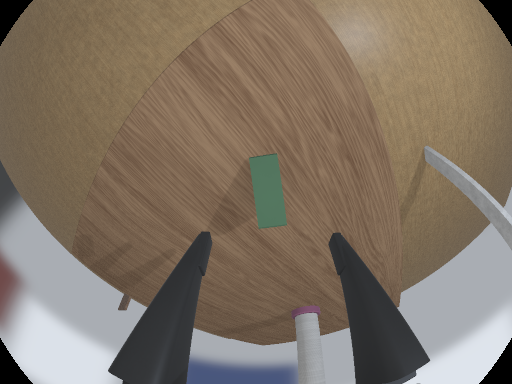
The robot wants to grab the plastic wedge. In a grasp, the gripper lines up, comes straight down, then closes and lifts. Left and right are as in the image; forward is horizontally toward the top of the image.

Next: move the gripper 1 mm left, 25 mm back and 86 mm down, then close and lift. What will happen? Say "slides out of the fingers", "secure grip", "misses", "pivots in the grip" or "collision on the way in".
secure grip

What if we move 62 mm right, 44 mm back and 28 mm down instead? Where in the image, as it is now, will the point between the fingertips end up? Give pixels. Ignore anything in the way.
(329, 245)

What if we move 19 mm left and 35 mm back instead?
(246, 266)
